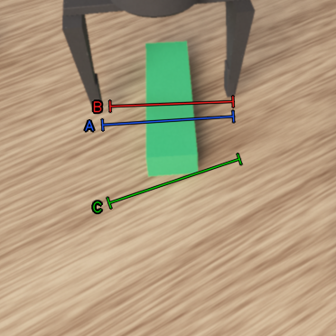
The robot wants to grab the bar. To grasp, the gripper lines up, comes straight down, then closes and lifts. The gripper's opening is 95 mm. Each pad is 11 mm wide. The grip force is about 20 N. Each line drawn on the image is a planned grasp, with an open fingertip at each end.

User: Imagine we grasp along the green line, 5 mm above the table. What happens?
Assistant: A finger catches its edge, and pushes it aside.
